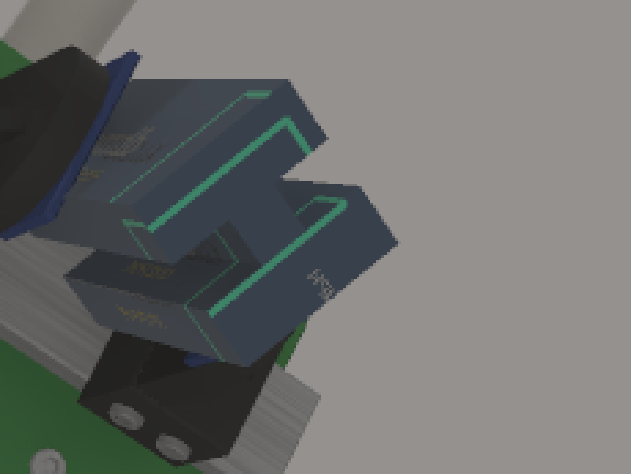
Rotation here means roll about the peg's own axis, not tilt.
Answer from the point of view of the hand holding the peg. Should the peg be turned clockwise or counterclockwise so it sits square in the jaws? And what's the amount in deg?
19 degrees clockwise
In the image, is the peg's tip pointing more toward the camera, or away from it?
Toward
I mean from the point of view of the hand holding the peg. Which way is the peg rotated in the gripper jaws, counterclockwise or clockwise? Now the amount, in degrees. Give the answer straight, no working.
19 degrees counterclockwise
